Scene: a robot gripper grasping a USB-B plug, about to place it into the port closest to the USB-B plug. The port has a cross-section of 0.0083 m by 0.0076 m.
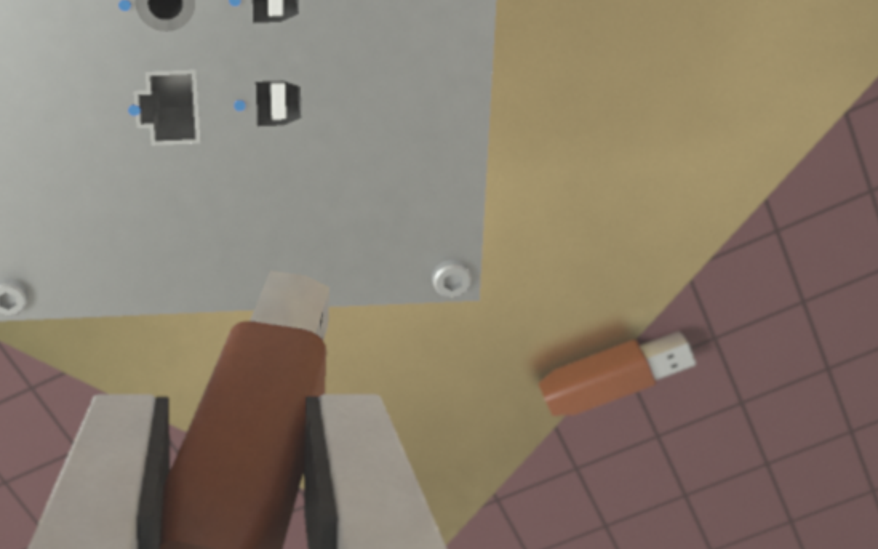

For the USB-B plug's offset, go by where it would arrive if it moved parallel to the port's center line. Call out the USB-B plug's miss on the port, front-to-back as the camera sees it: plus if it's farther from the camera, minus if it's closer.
+3.0 mm

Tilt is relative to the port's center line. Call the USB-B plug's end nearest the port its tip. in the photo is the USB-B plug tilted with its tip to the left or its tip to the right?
right

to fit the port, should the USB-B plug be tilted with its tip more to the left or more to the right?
left
